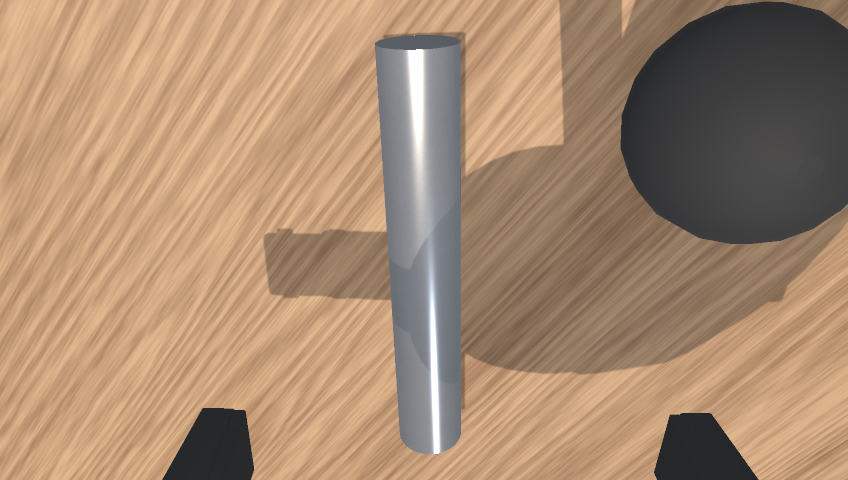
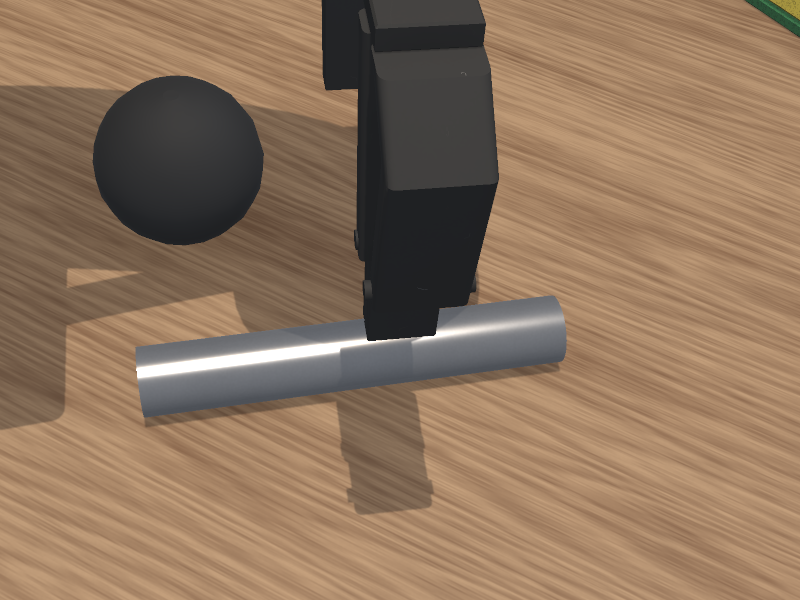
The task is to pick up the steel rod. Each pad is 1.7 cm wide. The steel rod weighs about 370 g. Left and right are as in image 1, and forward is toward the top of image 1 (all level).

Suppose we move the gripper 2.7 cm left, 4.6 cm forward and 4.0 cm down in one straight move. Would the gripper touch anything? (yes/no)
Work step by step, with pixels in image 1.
Path of the gripper's tip: [457, 441] to [335, 166]
Height above the table: 7.5 cm to 3.4 cm
Nothing is in the way.
Answer: no

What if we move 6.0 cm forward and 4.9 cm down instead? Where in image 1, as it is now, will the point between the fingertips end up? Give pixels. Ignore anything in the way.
[451, 97]

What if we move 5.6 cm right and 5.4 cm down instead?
[640, 298]

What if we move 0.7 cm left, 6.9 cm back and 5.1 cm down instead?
[420, 478]

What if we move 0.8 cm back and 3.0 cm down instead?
[449, 376]

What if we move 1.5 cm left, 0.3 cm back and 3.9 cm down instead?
[393, 340]

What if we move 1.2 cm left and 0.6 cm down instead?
[401, 420]
